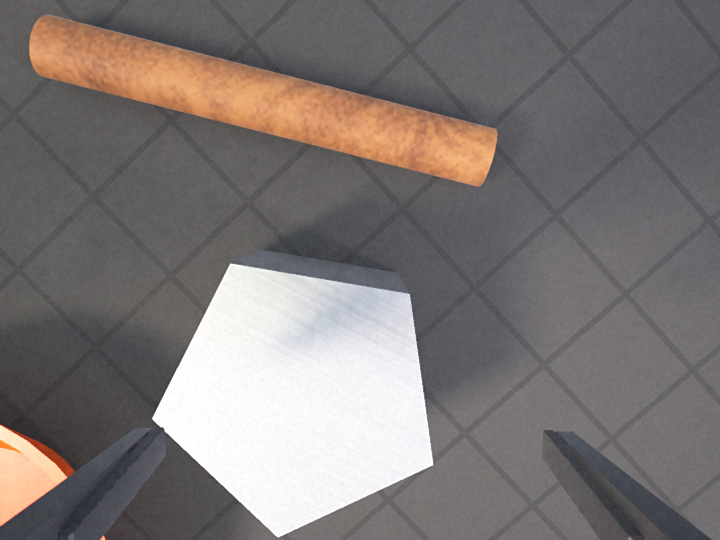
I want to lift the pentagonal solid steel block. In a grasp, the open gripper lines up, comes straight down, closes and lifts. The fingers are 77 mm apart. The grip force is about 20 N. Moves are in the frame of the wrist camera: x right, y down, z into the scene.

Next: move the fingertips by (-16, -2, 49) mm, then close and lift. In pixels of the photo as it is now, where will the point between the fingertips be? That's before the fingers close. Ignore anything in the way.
(301, 385)

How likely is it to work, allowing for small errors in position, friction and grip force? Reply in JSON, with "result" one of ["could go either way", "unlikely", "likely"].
{"result": "likely"}
